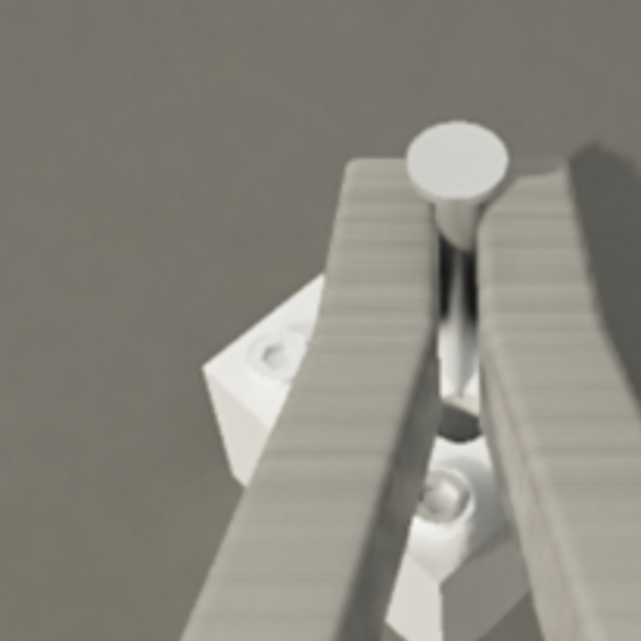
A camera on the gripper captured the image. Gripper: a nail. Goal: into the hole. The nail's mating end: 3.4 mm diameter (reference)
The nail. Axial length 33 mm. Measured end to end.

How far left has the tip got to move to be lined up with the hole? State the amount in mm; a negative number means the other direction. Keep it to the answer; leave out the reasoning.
0.1
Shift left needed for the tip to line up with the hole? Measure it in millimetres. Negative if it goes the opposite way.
0.1
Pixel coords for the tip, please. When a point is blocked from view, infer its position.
[460, 395]
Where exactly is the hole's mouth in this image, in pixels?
[460, 418]
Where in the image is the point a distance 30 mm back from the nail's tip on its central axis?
[457, 187]
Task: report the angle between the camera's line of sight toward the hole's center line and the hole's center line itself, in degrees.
31°
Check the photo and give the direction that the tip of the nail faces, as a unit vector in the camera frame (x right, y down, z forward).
[0.03, 0.57, 0.82]
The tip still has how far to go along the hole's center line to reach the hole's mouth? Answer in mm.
6.1 mm
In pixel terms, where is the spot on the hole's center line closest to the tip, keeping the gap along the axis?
[459, 384]
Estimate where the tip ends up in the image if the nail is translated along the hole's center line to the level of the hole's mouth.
[460, 428]
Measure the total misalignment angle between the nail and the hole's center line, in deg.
0°
